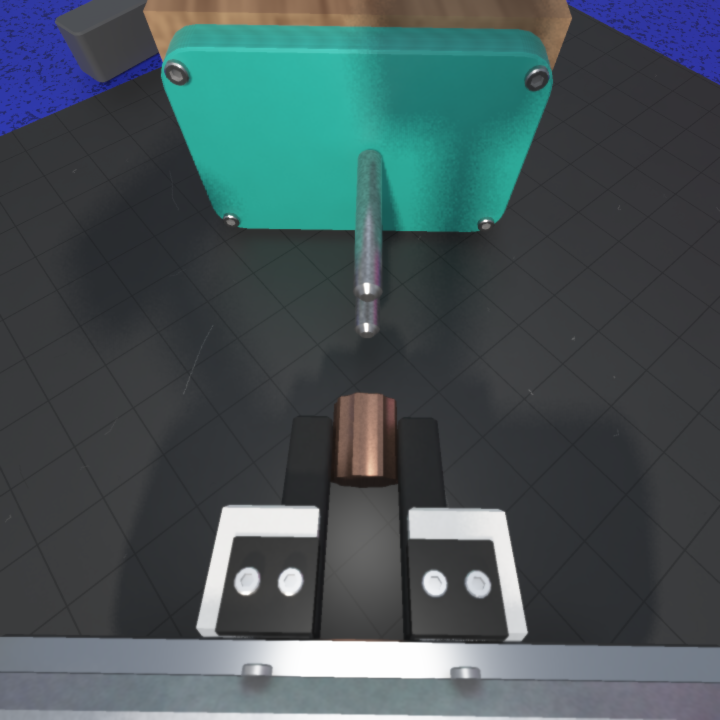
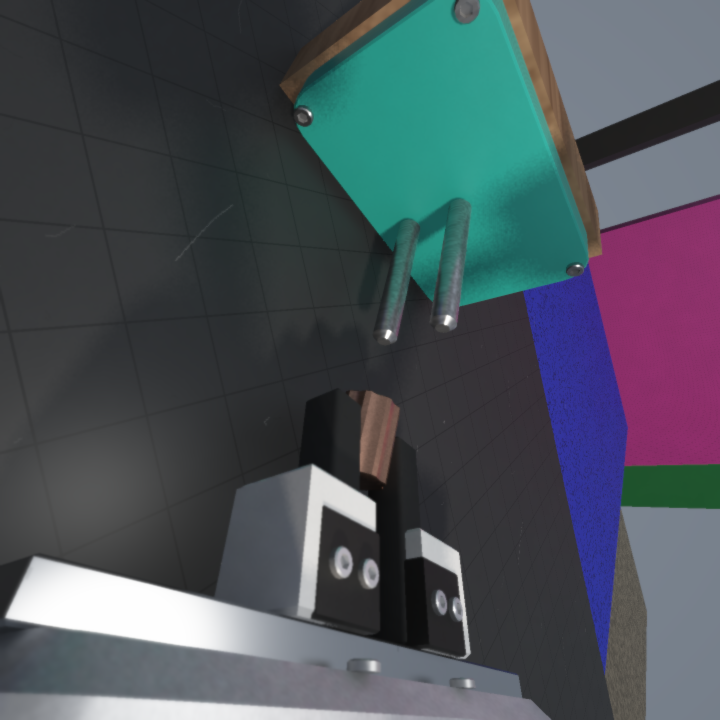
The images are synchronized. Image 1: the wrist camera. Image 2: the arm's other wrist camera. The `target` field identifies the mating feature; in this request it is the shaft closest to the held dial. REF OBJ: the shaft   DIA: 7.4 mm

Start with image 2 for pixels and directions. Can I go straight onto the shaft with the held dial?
Yes. It's lined up and straight, so guide it straight on.
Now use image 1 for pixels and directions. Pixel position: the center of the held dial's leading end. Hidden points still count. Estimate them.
(365, 403)
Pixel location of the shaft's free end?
(367, 334)
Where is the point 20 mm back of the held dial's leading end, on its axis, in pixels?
(364, 479)
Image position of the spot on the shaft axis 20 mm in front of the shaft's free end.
(366, 399)
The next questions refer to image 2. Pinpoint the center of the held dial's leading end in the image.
(369, 404)
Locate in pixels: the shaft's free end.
(383, 341)
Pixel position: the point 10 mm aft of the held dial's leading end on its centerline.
(361, 439)
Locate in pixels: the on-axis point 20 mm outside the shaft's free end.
(370, 401)
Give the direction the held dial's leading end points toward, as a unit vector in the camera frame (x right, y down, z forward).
[0.21, -0.83, 0.52]
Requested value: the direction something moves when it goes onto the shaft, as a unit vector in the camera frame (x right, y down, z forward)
[0.21, -0.83, 0.52]
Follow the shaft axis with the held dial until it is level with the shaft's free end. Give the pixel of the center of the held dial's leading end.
(383, 341)
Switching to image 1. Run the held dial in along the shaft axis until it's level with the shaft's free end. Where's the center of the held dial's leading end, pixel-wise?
(366, 334)
